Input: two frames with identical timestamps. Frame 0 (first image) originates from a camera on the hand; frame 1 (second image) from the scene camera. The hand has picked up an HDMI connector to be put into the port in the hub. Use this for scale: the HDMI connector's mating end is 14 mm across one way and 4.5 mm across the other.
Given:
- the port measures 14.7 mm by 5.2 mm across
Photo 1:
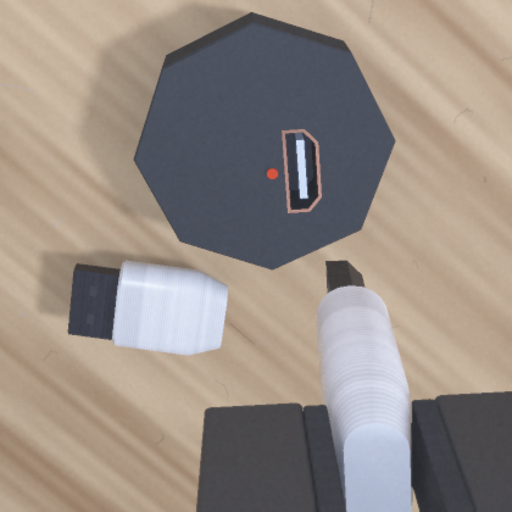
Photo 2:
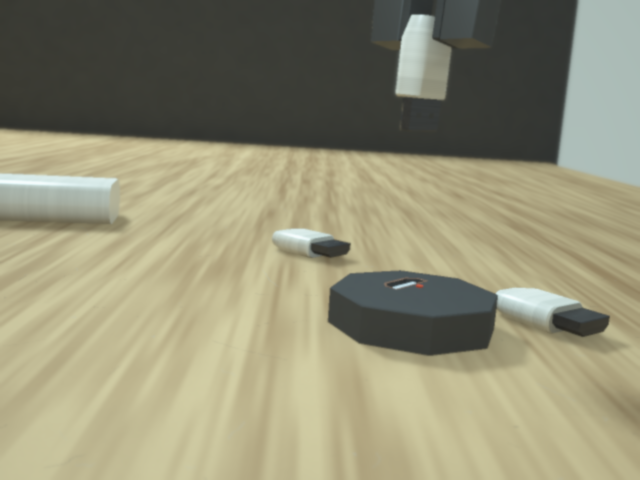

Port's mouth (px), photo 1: (302, 171)
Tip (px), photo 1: (345, 309)
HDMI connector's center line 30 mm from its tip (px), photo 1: (377, 481)
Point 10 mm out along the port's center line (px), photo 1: (307, 193)
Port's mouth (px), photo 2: (403, 282)
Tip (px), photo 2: (416, 130)
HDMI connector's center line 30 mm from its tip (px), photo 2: (429, 18)
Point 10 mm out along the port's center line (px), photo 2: (406, 248)
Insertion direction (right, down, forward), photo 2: [-0.06, 0.98, 0.19]
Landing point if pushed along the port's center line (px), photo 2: (403, 280)
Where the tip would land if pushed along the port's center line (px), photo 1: (312, 181)
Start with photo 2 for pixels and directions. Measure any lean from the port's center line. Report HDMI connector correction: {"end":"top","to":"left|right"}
{"end":"top","to":"left"}
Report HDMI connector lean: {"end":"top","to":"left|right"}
{"end":"top","to":"right"}
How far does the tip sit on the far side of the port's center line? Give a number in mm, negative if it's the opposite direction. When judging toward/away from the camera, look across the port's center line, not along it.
3
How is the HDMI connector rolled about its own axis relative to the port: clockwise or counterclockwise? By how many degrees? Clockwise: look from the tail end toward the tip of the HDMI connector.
0°
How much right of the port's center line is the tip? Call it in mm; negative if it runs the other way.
0
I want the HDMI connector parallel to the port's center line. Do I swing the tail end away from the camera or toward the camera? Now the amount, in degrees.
Away, 1°
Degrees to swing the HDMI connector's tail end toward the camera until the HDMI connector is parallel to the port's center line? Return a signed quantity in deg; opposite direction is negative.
-1
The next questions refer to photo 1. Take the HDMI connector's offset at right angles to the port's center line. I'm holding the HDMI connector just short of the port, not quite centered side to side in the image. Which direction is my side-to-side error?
Rightward.
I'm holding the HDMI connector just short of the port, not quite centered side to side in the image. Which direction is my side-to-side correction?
Leftward.
